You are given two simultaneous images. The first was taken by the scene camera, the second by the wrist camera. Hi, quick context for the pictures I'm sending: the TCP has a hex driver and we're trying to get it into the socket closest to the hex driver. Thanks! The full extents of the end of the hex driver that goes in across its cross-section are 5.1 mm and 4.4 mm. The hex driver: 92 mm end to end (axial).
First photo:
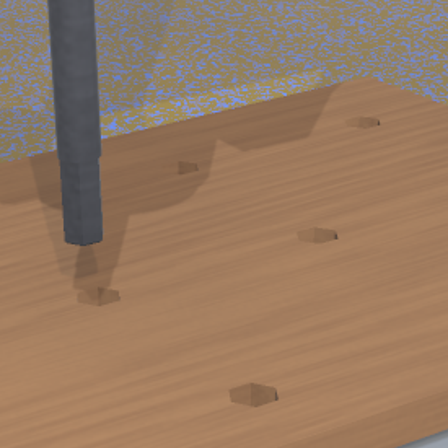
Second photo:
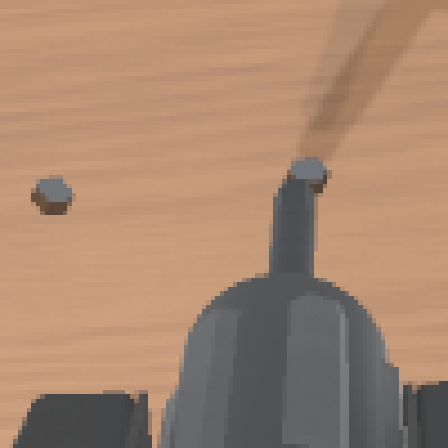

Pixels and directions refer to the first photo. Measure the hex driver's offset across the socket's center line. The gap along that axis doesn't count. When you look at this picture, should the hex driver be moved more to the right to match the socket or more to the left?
right
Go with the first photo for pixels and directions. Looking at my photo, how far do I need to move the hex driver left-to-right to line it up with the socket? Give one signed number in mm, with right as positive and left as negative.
+1.4 mm
